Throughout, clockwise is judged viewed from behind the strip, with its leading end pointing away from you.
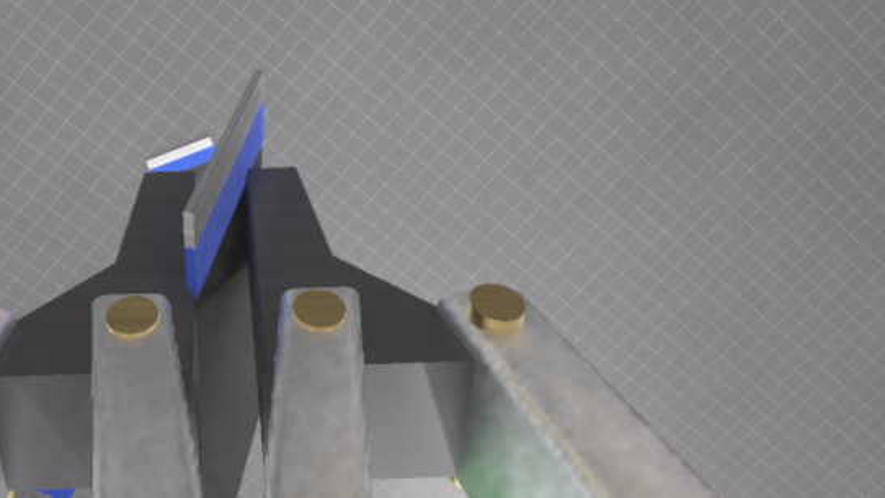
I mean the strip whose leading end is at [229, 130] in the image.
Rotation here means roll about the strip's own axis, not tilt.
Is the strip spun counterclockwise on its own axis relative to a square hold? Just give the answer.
yes
